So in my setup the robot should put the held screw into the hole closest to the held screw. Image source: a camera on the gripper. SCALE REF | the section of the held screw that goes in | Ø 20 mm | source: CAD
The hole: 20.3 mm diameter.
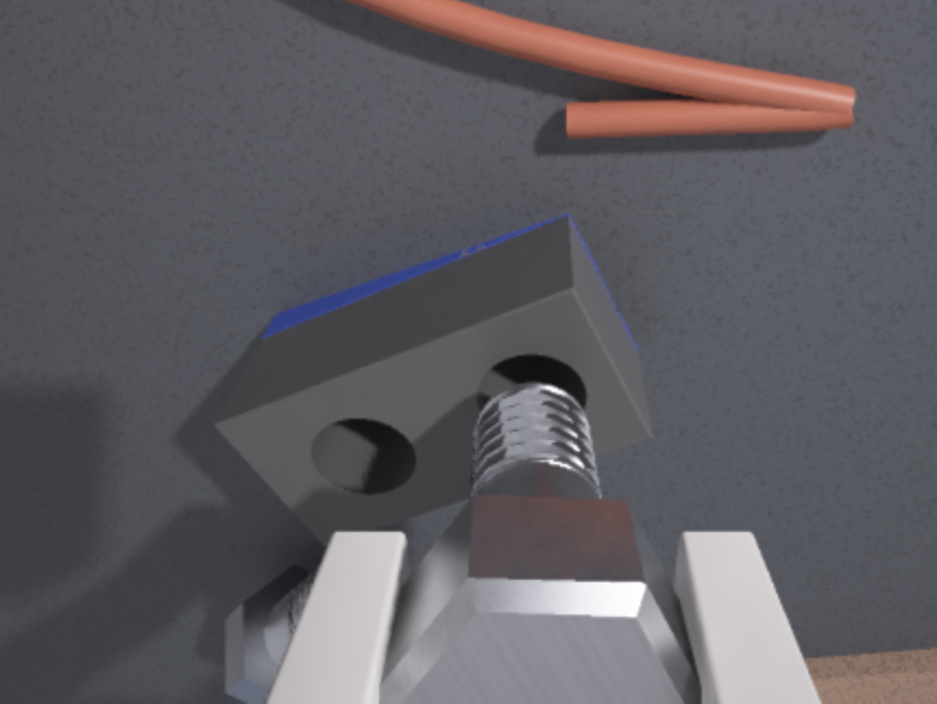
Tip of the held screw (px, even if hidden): (531, 430)
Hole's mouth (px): (531, 398)
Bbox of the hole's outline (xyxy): [476, 354, 586, 438]
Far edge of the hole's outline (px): (530, 438)
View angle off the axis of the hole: 43.5°
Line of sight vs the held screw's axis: 36.0°
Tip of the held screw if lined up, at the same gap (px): (530, 433)
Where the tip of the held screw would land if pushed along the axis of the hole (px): (532, 394)
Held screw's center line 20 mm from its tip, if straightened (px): (530, 536)
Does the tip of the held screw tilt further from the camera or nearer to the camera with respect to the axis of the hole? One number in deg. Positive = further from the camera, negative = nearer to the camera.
10.0
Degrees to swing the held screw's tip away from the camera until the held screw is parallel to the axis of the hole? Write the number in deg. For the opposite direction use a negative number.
-10.0
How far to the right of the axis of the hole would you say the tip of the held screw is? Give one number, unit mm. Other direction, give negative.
0.2
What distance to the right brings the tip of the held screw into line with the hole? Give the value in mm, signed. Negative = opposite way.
-0.2
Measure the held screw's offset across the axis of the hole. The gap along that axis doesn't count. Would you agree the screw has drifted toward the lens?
Yes
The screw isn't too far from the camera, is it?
No, it isn't.
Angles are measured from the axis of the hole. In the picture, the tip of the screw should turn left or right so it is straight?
right
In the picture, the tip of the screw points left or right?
left
